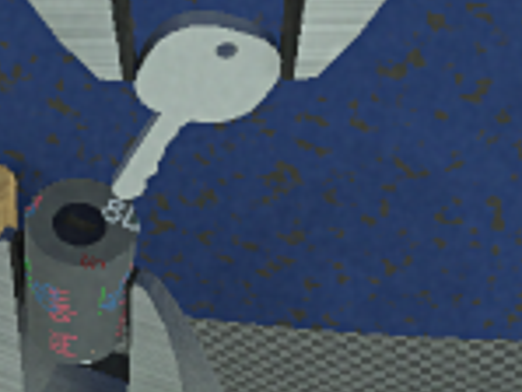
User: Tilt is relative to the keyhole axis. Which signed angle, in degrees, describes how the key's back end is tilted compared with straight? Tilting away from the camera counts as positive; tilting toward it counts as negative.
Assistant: -3°
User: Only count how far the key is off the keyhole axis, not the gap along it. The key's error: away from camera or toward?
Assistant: Toward the camera.
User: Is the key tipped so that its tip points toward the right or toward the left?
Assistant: Its tip points toward the left.
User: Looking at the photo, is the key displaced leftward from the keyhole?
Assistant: No
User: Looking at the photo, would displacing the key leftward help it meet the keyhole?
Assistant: Yes
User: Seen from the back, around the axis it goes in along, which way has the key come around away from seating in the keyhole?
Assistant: Counterclockwise
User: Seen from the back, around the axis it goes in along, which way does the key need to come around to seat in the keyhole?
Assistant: Clockwise
